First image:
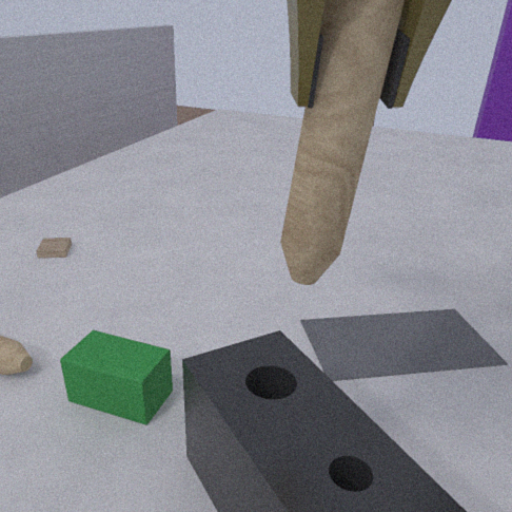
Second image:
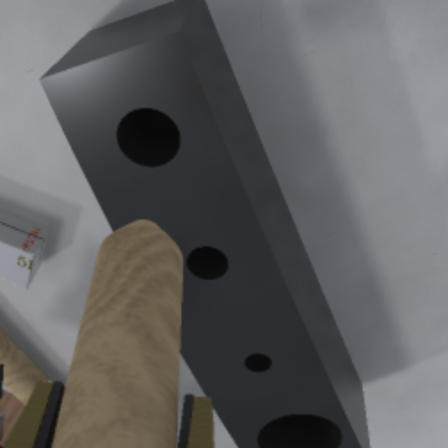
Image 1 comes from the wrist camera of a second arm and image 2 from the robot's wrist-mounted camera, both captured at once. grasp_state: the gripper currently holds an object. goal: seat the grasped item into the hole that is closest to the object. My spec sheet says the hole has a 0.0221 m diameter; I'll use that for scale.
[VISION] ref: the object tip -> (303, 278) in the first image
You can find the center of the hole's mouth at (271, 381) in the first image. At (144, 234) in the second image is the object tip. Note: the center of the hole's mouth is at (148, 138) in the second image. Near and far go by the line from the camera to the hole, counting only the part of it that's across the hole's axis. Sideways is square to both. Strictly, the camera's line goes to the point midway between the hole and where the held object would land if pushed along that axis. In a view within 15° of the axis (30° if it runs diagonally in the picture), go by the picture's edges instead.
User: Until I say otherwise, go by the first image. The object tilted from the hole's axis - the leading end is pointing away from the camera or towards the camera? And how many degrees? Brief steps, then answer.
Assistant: If it were straight, the object would be seen about 62° from end-on
It's seen about 64° from end-on
Its back end leans 64 - 62 = 2° away from the camera, so its leading end points towards the camera
Answer: towards, 2°

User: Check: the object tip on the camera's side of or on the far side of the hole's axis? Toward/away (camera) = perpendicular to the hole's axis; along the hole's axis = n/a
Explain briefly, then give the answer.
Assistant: The first image: leading end at (303, 278), hole at (271, 381)
The second image: leading end at (144, 234), hole at (148, 138)
Let g be the gap along the axis, d the offset away from the first image's camera, and s the offset to the right in the first image
s ≈ 9.2 mm
In the first image it looks 38.1 mm out along the axis: 0.76 g + 0.65 d - 0.02 s = 38.1
In the second image it looks 24.5 mm out along the axis: 0.45 g - 0.88 d - 0.15 s = 24.5
Solving: g = 52.5 mm, d = -2.5 mm
Answer: camera's side

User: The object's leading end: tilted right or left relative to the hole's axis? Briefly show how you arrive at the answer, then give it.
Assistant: Leading end at (303, 278)
50 mm back along its center line: (333, 139)
If it were straight, that would be at (317, 138)
The difference has a component of 16.3 px right
At about 3.19 px/mm, that's 16.3 / 3.19 = 5.1 mm
Its back end leans asin(5.1 / 50) = 6° that way, so its leading end points left
Answer: left
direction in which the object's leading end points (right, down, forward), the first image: [-0.14, 0.85, 0.50]
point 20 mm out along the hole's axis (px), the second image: (136, 164)
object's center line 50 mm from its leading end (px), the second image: (126, 361)
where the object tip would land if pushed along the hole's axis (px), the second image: (173, 151)
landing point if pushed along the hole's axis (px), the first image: (292, 387)
